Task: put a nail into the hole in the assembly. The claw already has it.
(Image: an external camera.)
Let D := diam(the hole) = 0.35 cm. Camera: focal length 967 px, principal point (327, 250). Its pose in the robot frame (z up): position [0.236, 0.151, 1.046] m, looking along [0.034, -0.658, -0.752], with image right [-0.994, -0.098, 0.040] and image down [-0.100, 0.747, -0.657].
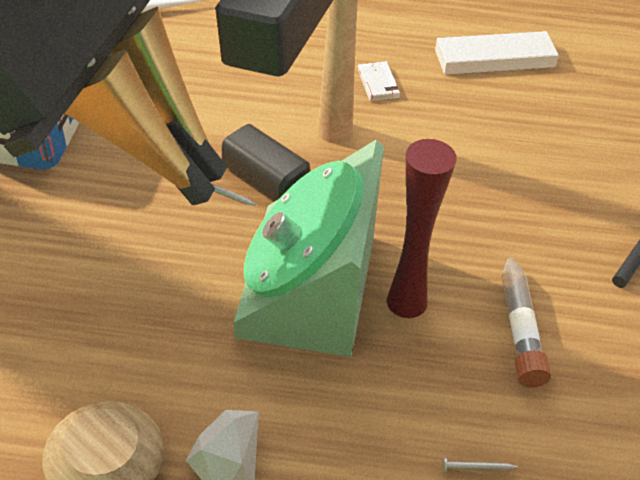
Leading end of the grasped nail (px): (256, 205)
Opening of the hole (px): (272, 224)
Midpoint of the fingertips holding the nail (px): (210, 186)
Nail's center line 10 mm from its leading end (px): (235, 196)
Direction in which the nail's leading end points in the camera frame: [0.88, 0.35, 0.32]
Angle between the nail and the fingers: 31°
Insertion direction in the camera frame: [0.69, 0.56, 0.45]
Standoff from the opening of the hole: 12.6 mm
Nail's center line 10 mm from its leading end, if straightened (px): (239, 191)
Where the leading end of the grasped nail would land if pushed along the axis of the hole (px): (277, 222)

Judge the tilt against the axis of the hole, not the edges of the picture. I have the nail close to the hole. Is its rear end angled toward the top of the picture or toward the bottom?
Bottom

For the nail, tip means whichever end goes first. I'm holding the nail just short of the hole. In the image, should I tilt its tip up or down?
Down

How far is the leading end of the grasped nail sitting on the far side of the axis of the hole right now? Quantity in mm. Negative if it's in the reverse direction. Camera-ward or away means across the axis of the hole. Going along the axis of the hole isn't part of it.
-2.7

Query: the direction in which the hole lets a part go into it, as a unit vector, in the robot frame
[-0.73, 0.05, -0.68]

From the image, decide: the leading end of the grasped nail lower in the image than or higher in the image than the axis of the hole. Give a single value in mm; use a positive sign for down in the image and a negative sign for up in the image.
-2.0

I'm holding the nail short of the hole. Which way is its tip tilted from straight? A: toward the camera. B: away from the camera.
A

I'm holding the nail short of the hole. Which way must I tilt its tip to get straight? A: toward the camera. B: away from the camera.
B

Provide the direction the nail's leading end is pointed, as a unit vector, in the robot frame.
[-0.90, -0.04, -0.44]
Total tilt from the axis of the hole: 18°
